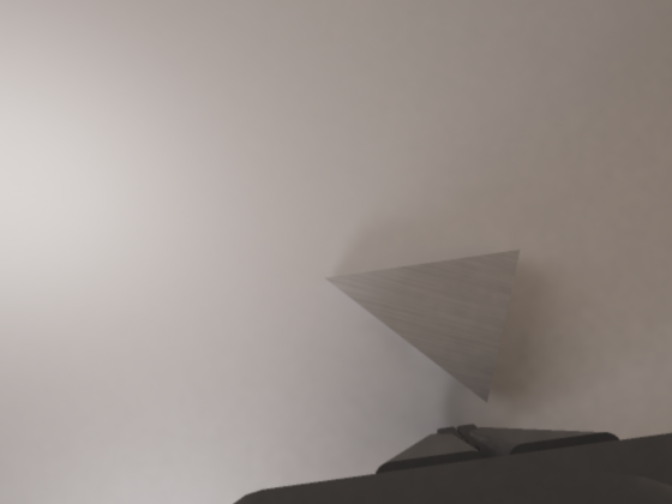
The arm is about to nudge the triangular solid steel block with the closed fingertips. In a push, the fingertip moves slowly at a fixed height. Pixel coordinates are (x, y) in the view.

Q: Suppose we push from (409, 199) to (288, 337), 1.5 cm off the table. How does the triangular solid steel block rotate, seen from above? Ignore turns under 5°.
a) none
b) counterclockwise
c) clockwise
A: b
